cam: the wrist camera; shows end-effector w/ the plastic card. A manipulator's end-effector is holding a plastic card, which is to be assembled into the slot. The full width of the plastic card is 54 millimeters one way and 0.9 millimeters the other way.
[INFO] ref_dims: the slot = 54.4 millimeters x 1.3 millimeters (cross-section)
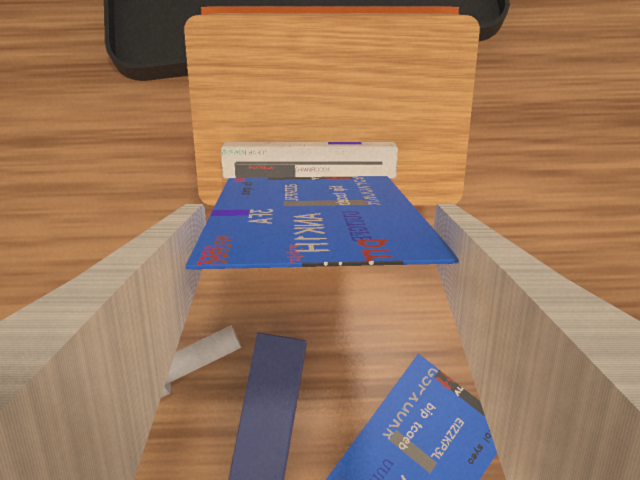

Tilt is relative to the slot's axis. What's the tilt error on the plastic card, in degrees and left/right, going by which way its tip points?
3° left

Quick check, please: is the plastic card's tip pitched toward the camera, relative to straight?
No

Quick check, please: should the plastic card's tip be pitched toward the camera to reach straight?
Yes

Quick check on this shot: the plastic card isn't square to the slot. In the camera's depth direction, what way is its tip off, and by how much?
Away from the camera, 5°
